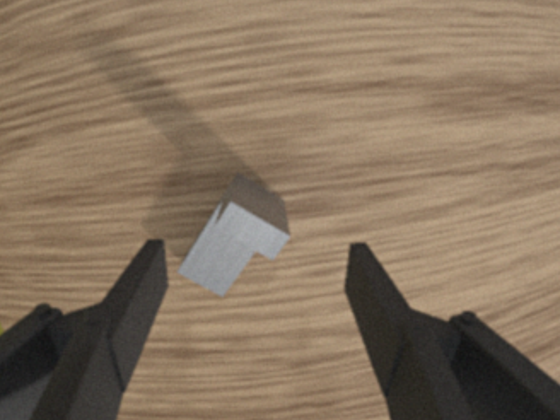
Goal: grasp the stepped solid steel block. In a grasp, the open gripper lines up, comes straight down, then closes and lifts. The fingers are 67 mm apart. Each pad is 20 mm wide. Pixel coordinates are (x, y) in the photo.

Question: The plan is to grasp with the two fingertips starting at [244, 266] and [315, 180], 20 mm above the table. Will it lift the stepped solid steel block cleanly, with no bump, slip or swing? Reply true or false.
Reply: true
